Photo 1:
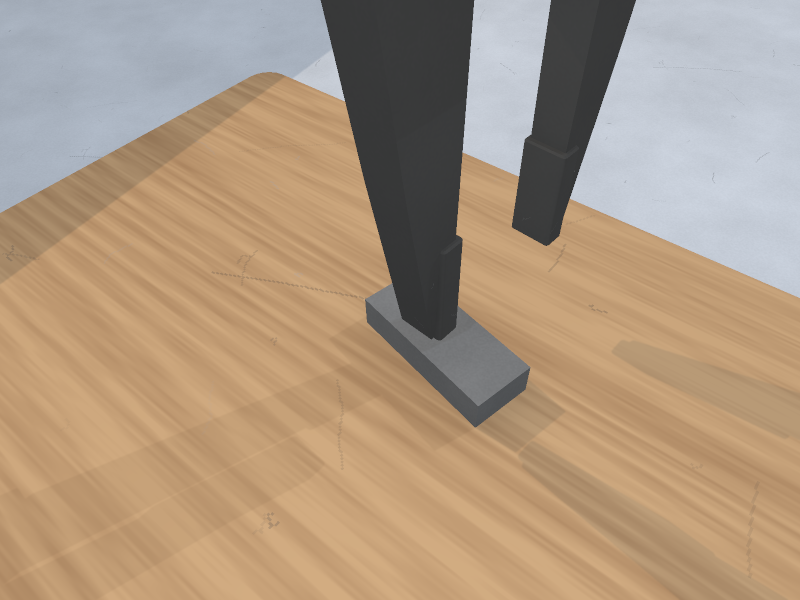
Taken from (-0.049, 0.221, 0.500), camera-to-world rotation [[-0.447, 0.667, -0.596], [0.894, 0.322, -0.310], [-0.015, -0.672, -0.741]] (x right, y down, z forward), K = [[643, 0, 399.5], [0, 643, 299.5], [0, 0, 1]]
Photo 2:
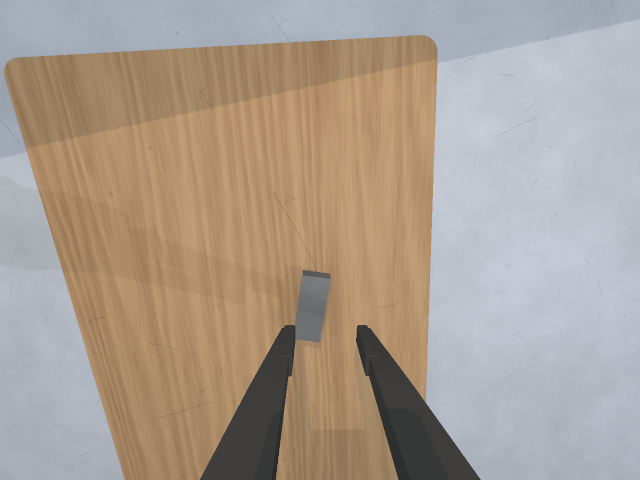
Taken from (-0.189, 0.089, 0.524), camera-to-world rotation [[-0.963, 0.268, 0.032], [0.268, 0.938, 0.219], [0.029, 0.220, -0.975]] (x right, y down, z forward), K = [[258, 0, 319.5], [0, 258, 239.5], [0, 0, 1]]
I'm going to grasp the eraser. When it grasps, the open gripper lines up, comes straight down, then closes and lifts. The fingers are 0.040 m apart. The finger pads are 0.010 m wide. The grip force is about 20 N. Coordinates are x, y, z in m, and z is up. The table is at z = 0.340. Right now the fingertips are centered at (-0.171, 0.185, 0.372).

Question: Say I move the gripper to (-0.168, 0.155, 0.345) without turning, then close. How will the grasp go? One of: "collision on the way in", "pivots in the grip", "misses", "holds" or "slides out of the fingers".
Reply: holds

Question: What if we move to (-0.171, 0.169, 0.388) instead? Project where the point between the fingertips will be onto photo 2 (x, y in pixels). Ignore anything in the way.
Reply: (320, 325)

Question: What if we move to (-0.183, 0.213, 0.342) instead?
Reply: (348, 337)

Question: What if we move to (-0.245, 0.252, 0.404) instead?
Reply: (481, 431)
